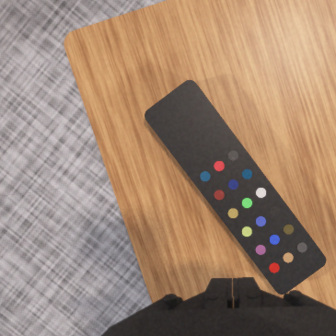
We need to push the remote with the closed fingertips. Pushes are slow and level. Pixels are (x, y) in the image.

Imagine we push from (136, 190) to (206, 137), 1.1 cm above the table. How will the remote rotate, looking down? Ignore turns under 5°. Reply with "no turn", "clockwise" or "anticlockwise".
clockwise
